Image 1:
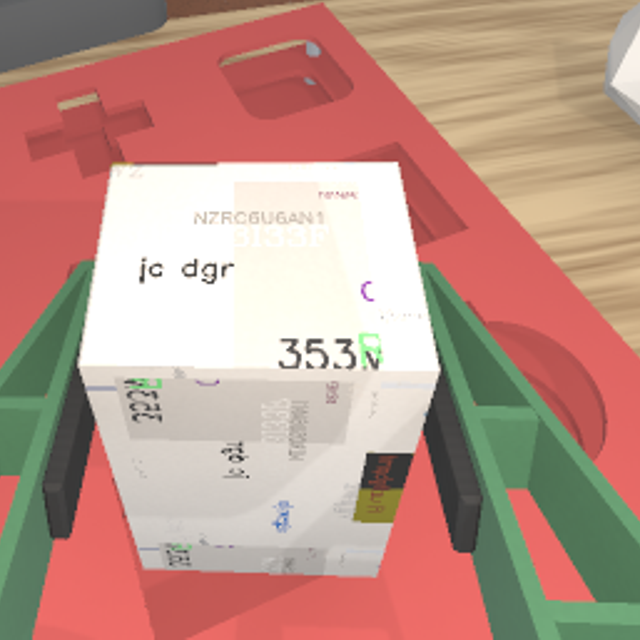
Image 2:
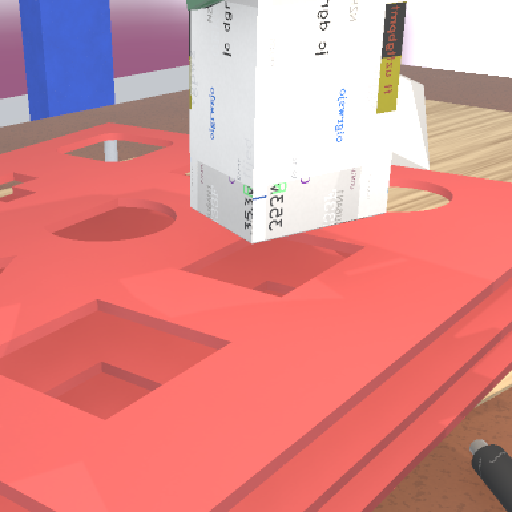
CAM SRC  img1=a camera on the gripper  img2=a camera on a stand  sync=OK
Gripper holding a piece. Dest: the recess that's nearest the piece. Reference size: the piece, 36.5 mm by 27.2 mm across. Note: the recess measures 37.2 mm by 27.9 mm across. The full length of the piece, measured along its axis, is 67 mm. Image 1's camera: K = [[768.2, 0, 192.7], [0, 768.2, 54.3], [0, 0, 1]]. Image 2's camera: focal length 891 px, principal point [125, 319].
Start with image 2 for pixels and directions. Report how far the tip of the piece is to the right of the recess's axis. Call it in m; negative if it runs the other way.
0.003

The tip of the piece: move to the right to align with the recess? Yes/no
no

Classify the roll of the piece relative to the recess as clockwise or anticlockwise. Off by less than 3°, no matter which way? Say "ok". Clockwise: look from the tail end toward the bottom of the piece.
clockwise

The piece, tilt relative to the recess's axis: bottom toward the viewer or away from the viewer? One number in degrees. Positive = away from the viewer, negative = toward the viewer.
1.9

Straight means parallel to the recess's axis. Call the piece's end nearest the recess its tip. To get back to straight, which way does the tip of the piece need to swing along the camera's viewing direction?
Toward the camera

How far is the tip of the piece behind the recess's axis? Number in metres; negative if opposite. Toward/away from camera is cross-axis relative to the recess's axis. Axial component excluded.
0.004

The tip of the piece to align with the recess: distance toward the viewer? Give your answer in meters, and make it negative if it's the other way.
0.004

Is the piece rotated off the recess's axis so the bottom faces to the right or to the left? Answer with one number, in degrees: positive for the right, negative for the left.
-0.9

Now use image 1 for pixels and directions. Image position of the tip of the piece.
[257, 481]

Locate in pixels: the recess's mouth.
[233, 516]

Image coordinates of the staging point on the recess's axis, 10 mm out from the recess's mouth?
[232, 492]

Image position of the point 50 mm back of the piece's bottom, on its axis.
[255, 328]

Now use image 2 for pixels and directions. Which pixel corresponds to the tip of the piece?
[286, 210]

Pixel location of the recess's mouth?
[274, 257]

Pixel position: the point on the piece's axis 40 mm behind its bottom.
[293, 35]

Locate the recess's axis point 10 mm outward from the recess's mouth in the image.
[274, 217]

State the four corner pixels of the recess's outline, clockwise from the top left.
[179, 269], [268, 225], [365, 246], [281, 297]

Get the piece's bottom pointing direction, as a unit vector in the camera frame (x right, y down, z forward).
[0.04, 0.89, 0.45]

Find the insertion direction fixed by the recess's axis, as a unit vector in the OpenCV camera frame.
[0.05, 0.91, 0.42]

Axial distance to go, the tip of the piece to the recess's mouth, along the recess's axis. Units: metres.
0.010 m

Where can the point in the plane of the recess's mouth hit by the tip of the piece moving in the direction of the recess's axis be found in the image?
[285, 252]

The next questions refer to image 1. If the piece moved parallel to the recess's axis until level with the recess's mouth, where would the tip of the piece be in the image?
[257, 506]

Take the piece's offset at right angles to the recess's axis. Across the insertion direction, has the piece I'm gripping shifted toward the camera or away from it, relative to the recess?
It has shifted away from the camera.

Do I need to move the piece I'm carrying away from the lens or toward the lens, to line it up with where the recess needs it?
I need to move it toward the lens.
